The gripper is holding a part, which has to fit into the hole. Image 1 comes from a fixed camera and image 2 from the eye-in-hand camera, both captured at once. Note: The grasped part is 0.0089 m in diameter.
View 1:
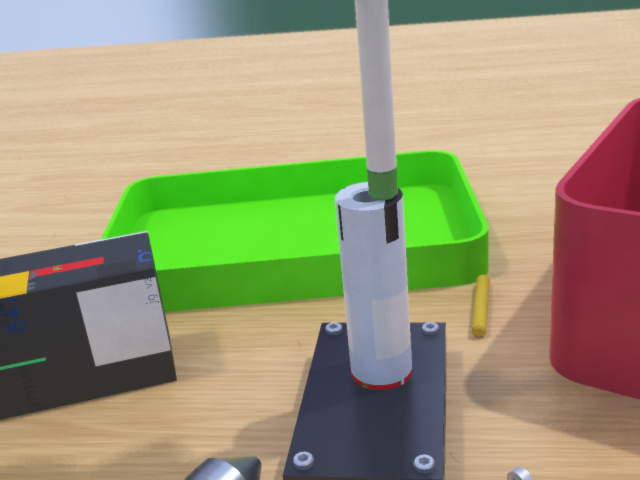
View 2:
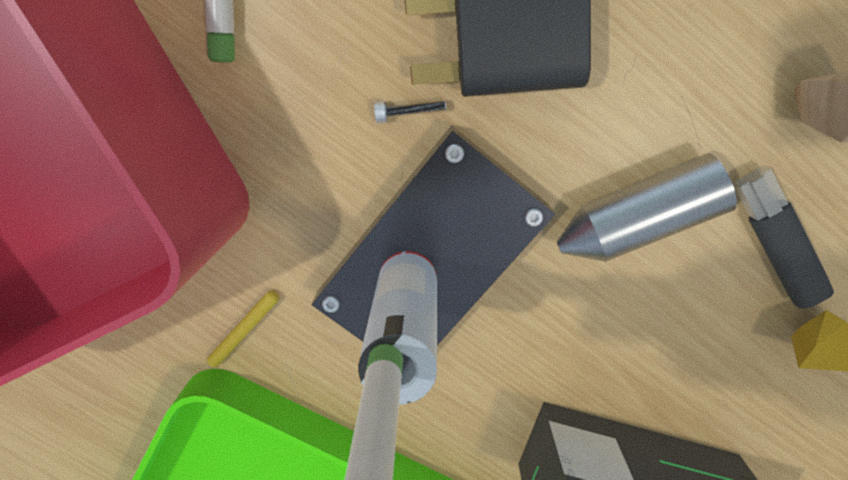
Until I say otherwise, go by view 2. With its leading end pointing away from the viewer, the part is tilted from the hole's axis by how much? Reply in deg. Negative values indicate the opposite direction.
1.1
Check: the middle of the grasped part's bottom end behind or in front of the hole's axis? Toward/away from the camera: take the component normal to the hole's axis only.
In front
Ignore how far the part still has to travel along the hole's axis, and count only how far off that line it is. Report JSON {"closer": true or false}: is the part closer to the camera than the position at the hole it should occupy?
{"closer": true}
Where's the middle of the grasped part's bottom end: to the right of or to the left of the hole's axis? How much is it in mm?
Left, 3.4 mm
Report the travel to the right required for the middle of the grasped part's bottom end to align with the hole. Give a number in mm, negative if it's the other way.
3.4
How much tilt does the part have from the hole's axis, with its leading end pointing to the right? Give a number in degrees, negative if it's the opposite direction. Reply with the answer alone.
-0.3
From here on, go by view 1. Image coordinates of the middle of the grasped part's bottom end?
[383, 195]
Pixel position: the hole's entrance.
[368, 194]
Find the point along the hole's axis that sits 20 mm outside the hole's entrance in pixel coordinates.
[364, 133]
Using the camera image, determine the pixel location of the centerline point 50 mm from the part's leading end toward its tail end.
[373, 32]
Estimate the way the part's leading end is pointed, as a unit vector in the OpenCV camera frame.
[0.09, 0.88, 0.47]
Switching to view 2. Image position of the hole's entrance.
[397, 370]
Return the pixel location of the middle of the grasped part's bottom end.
[386, 358]
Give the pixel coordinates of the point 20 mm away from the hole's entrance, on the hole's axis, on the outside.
[392, 414]
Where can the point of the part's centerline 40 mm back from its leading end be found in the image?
[372, 450]
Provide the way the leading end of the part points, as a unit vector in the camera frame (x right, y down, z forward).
[0.01, -0.29, 0.96]
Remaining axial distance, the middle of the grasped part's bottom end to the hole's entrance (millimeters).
0.2 mm
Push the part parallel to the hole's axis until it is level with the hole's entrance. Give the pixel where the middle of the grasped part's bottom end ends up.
[386, 357]
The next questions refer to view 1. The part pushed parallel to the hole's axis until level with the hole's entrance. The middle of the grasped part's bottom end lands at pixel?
[383, 196]
